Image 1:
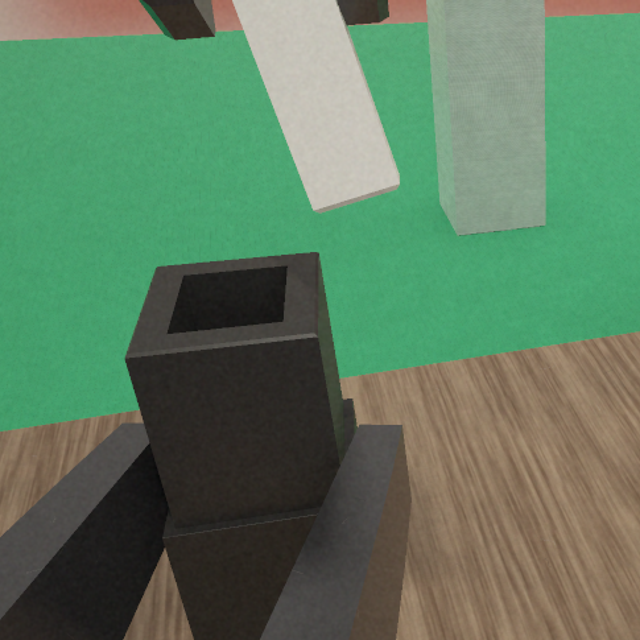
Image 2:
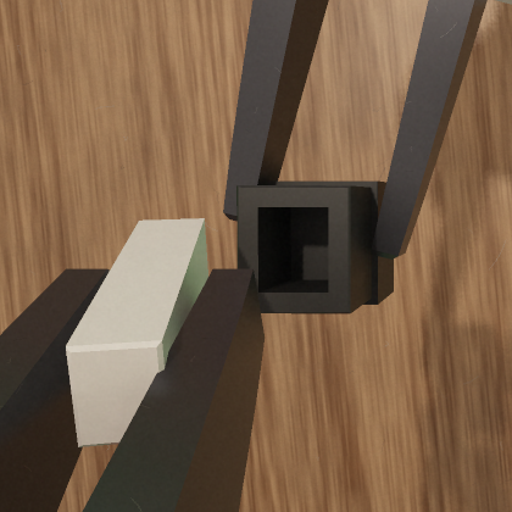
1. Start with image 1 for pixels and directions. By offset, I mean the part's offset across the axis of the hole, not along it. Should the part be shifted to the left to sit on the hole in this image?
Yes

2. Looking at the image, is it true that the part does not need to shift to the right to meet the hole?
Yes

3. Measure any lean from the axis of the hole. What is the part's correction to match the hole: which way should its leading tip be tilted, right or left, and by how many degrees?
Left, 11 degrees

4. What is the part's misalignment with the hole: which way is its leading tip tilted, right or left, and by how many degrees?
Right, 11 degrees

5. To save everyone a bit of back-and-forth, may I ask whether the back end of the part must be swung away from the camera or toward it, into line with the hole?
Toward

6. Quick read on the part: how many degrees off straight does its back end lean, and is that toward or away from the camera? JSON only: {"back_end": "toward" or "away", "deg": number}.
{"back_end": "away", "deg": 17}

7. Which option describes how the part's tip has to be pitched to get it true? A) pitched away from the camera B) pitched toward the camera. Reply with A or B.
A
